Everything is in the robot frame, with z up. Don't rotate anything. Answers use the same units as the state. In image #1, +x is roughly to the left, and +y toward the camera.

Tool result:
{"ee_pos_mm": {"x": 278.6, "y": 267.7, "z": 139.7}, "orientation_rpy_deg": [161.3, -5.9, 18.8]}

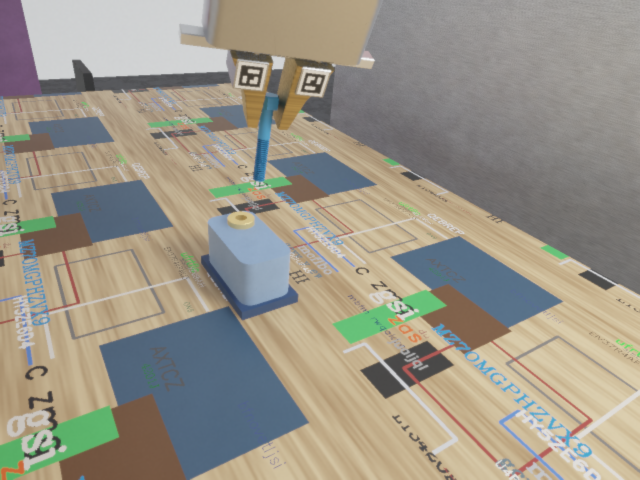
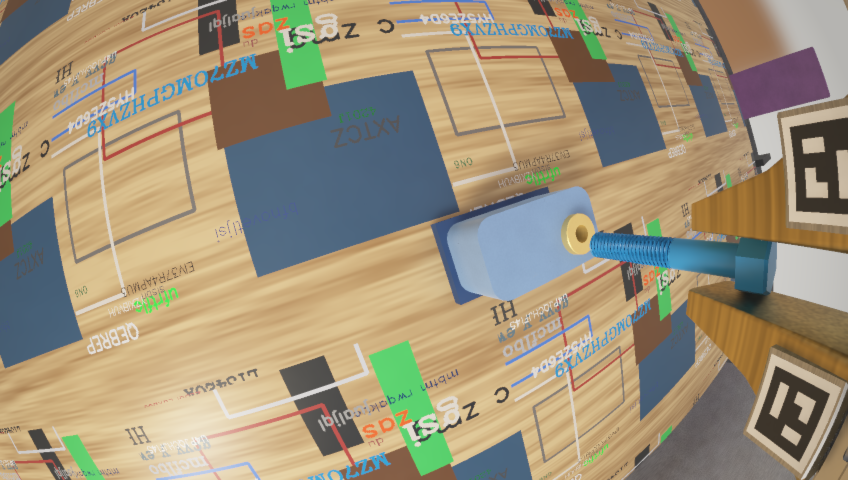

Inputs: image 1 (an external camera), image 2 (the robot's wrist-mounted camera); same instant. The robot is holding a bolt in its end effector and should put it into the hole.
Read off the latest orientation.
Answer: [161.3, -5.9, 18.8]

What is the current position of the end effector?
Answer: {"x": 278.6, "y": 267.7, "z": 139.7}

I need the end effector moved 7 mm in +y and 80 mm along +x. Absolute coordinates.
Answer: {"x": 358.6, "y": 274.7, "z": 139.7}
